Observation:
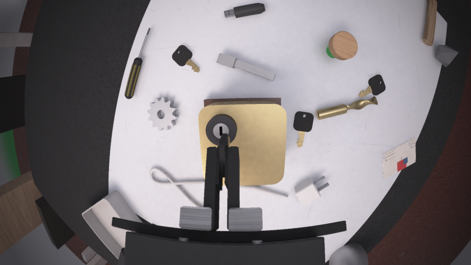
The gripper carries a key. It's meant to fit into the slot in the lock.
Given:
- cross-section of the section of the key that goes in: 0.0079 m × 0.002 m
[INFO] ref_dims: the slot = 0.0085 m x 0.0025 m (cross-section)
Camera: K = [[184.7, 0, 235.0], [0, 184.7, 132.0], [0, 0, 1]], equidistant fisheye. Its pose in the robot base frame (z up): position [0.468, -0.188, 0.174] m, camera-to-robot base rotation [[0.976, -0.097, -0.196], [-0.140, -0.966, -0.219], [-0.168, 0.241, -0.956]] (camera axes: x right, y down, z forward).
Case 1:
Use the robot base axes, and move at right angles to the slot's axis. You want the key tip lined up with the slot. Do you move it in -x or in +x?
-x

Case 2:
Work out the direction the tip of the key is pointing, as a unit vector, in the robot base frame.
[-0.13, 0.02, -0.99]

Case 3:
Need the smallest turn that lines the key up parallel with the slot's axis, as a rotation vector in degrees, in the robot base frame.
[0, 0, 0]

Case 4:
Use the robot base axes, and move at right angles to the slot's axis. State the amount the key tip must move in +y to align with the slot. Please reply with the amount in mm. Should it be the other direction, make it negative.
2.5

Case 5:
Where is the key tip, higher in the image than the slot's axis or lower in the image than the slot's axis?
lower

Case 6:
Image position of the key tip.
[228, 139]

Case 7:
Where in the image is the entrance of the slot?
[220, 131]

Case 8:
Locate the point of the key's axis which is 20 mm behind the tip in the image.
[226, 148]

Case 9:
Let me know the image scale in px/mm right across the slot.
1.1

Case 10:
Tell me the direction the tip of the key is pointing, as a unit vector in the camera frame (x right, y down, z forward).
[0.04, -0.25, 0.97]

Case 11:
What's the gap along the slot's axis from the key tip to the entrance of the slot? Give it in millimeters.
Can't tell exactly at this size: roughly 11 to 28 mm. A closer look would help.

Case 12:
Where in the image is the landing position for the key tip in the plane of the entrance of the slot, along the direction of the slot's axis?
[230, 132]

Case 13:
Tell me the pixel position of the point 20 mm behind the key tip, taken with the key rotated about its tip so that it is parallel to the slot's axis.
[226, 148]
